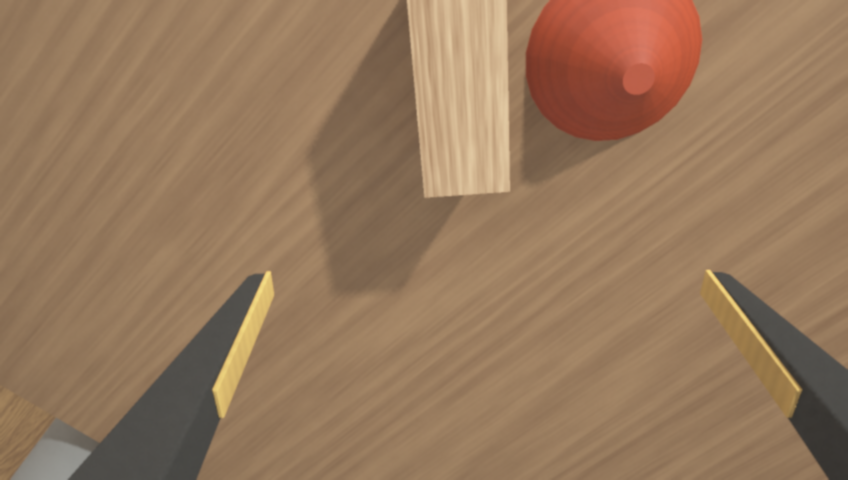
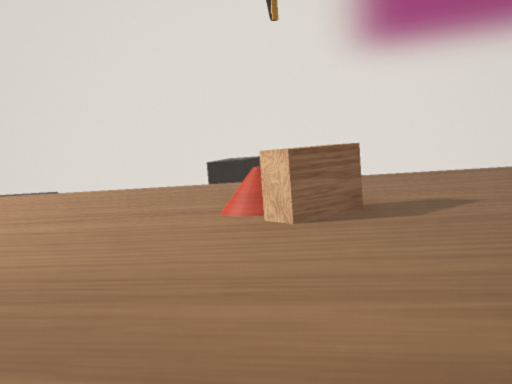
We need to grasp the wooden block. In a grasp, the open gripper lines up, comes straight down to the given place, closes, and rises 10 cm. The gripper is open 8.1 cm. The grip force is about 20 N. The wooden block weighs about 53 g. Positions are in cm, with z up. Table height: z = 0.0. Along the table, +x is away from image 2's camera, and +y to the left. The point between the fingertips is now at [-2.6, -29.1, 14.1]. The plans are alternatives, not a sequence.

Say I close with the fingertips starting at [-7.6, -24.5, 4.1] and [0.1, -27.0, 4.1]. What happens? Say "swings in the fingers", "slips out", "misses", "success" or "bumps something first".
slips out

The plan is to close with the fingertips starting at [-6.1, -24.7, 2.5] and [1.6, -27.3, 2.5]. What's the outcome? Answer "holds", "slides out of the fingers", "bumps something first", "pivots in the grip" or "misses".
slides out of the fingers

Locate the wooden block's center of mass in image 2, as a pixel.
[312, 181]

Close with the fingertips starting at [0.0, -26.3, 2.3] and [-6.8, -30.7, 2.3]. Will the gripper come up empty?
No.

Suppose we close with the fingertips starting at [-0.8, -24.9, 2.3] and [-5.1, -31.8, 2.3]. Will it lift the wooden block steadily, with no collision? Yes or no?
Yes

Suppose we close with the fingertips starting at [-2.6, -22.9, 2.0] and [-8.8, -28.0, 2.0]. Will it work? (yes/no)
no

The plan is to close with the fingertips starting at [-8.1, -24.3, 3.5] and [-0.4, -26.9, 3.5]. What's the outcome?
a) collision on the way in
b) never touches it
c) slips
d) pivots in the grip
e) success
c

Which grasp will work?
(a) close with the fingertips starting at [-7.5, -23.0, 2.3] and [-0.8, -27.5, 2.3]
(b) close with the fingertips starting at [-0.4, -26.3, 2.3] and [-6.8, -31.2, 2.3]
(b)

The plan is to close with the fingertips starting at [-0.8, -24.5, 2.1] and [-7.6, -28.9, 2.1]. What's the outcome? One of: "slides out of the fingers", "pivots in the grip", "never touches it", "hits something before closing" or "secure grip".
secure grip

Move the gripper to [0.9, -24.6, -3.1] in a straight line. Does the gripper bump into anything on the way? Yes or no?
Yes
